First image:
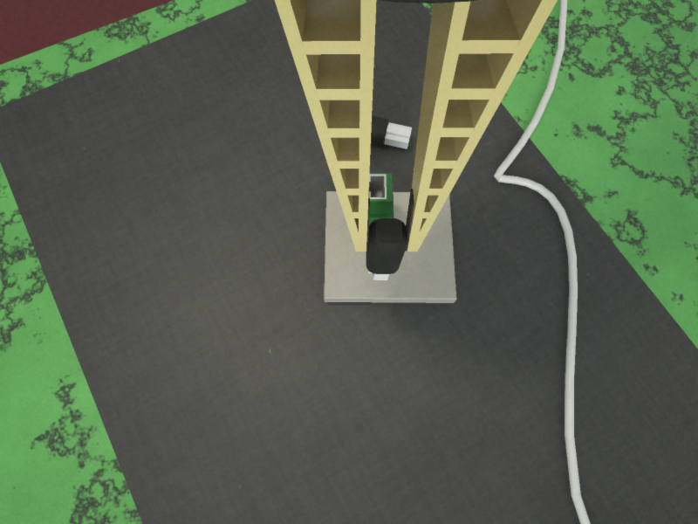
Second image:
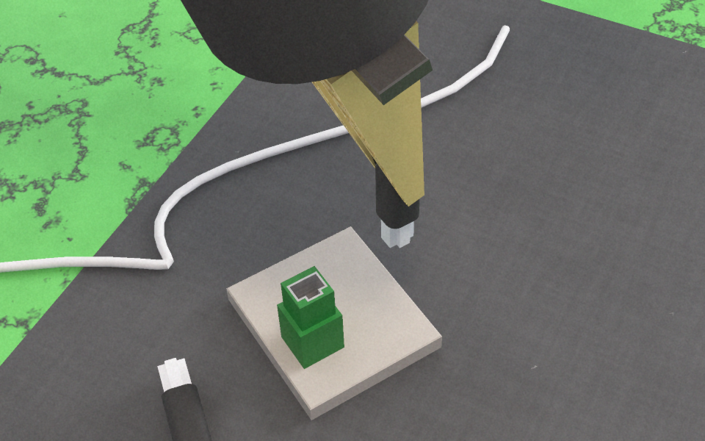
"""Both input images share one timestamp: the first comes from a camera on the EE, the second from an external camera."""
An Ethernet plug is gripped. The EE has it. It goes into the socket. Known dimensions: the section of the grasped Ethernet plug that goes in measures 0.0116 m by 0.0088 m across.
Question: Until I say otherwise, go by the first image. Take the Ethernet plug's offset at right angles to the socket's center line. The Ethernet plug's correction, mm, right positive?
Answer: -8 mm
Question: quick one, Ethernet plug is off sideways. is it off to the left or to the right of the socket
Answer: to the right
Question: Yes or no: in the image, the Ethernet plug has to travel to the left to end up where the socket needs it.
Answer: Yes
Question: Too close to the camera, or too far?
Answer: Too close.
